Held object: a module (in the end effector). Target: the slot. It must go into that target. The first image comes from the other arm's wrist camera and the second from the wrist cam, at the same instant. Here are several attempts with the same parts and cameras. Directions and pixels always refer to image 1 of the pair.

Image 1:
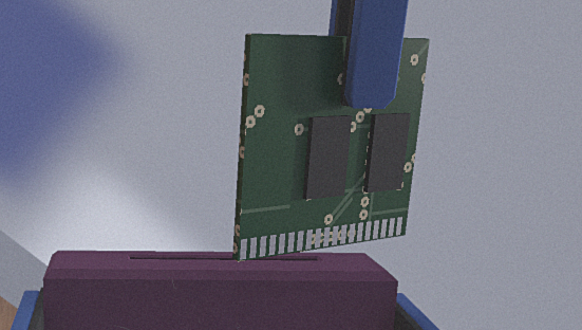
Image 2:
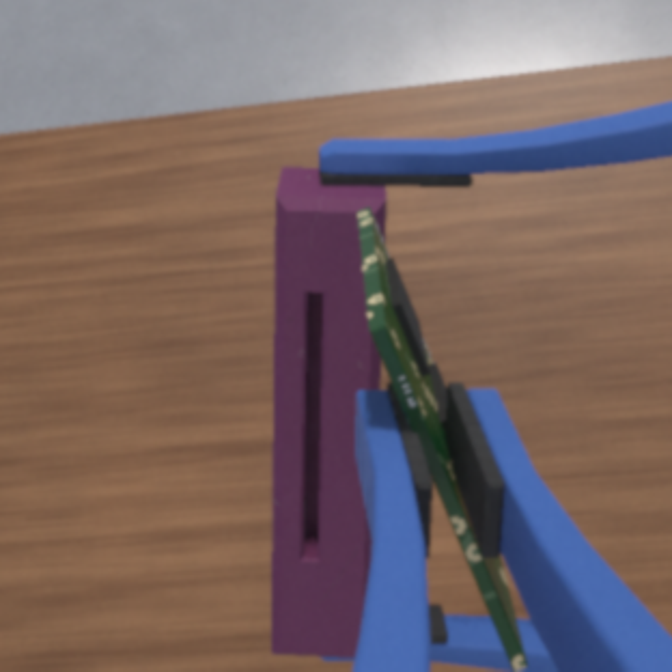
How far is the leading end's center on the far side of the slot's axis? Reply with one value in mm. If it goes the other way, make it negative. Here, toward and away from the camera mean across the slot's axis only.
-9
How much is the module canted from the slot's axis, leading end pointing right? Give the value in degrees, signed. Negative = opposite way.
0
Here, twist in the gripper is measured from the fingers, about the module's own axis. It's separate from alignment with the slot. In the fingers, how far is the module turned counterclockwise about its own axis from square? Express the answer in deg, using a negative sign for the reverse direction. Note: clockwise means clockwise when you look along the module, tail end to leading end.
23
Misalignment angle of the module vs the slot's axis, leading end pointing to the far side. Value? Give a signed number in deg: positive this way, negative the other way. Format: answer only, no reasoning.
1
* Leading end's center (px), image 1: (324, 246)
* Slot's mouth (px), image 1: (224, 257)
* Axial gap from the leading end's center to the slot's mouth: 7 mm

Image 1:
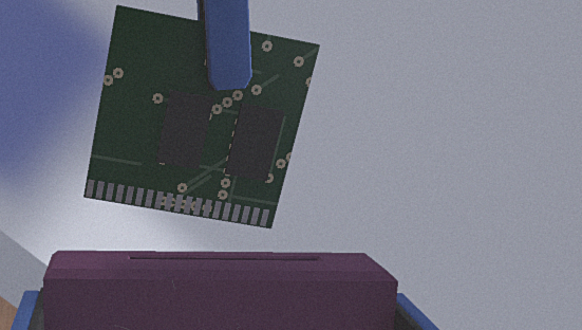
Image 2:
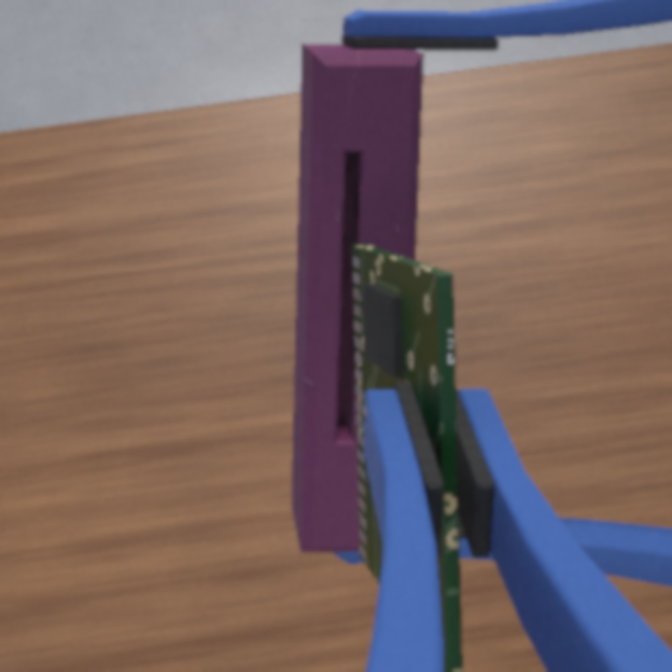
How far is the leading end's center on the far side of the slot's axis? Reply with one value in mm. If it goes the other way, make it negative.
-2
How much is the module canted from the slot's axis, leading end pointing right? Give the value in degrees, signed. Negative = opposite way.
-10
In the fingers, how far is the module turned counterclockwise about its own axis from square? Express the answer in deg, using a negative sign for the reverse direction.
1
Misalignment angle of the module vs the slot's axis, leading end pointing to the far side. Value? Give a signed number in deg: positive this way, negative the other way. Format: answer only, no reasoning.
3
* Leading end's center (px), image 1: (178, 212)
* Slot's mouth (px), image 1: (224, 257)
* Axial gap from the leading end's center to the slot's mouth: 10 mm

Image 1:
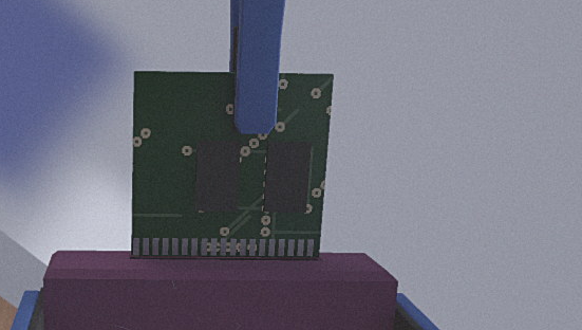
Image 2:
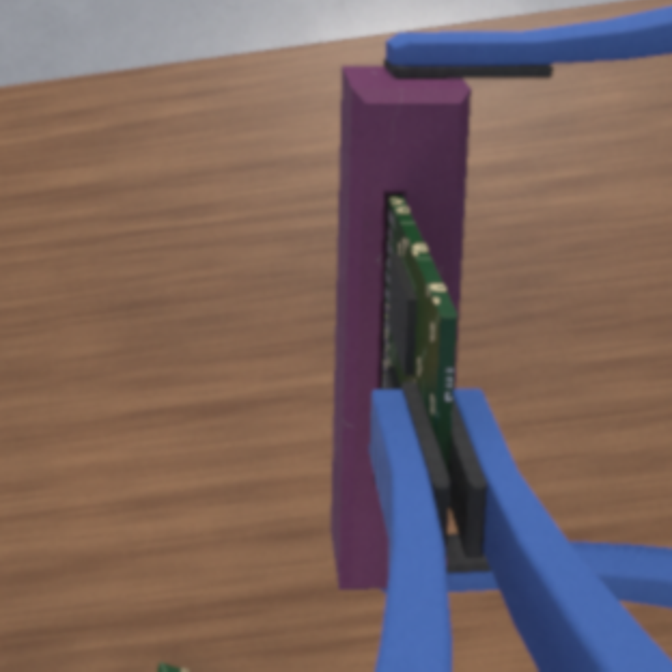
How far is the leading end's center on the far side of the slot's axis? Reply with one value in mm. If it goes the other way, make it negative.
0
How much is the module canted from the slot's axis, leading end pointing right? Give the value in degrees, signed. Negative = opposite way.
0
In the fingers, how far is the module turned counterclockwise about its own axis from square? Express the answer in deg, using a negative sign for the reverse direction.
0
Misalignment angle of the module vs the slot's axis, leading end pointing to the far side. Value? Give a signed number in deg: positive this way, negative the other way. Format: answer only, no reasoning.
0
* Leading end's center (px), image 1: (224, 256)
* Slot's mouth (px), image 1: (224, 257)
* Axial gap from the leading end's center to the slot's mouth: 0 mm
